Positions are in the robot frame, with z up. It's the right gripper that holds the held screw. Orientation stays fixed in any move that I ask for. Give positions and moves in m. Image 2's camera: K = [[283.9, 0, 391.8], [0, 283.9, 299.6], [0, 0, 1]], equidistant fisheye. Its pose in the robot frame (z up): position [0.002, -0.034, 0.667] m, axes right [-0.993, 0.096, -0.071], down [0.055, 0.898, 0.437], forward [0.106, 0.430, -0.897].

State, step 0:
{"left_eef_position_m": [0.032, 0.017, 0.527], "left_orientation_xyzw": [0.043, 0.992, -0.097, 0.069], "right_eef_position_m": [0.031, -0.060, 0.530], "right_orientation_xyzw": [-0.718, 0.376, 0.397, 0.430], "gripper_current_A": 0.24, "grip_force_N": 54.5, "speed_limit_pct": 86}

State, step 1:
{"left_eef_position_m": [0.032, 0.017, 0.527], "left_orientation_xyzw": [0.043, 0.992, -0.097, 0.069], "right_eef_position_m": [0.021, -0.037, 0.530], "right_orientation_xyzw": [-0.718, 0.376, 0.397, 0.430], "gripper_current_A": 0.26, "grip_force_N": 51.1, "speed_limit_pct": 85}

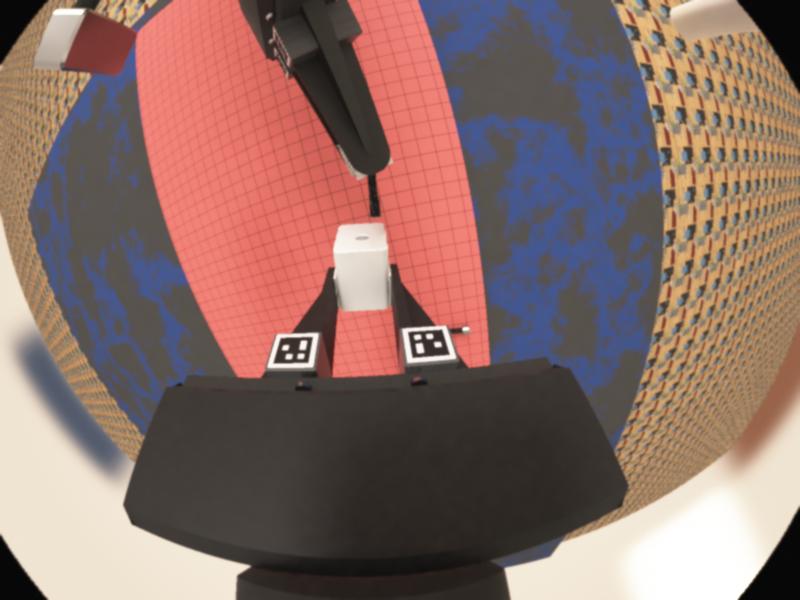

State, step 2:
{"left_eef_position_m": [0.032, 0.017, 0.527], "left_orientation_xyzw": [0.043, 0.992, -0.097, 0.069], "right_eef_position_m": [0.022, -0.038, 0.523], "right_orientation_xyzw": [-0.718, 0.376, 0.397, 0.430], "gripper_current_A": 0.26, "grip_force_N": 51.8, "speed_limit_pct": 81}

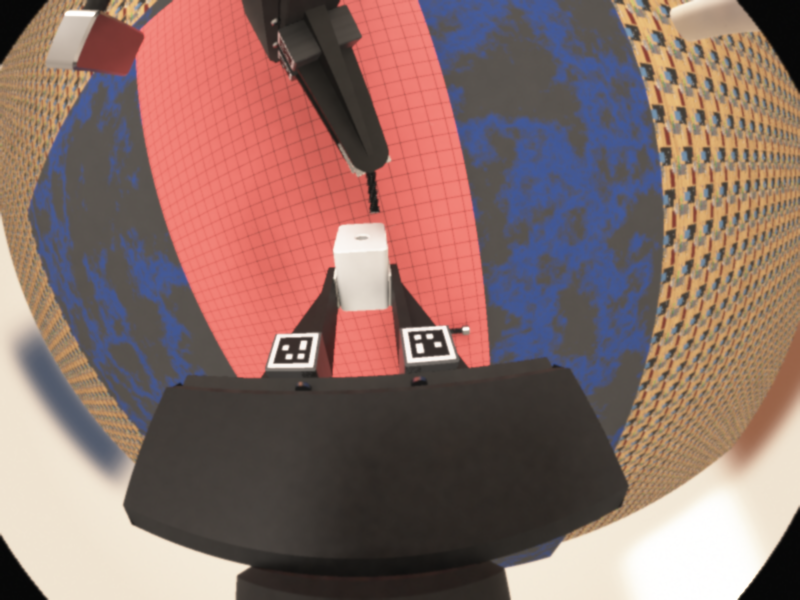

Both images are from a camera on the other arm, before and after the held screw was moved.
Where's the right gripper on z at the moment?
0.523

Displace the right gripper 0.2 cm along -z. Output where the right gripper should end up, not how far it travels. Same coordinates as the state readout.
[0.022, -0.038, 0.521]
